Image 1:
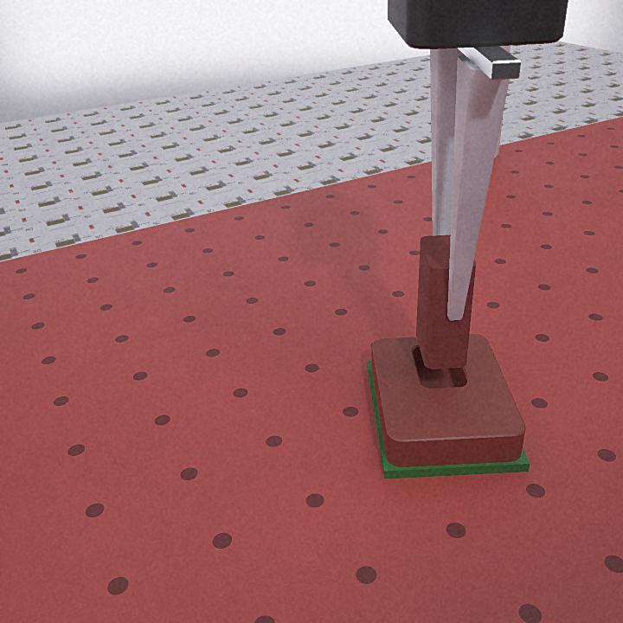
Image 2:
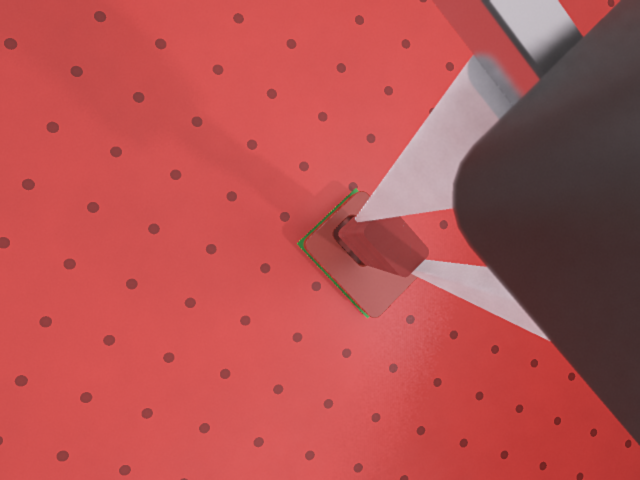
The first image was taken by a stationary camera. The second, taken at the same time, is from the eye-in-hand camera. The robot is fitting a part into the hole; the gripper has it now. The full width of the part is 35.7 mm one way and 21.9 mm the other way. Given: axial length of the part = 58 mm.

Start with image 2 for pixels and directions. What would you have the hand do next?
It's lined up and straight, so push it straight in.
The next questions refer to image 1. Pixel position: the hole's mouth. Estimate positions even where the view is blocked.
[439, 364]
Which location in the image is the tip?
[440, 348]
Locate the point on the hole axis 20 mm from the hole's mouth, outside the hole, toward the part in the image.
[441, 334]
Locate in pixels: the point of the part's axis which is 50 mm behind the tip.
[446, 266]
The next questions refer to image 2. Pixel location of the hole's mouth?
[357, 240]
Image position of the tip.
[362, 240]
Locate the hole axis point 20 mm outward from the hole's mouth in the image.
[366, 241]
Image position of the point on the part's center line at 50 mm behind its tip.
[390, 242]
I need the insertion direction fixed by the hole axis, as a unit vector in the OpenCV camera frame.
[-0.14, -0.01, 0.99]
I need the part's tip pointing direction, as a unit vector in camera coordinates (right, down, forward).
[-0.14, -0.01, 0.99]
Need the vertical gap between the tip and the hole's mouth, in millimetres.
11 mm
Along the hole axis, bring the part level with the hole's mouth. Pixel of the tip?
[357, 240]
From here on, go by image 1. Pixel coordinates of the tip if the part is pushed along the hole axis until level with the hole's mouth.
[439, 364]
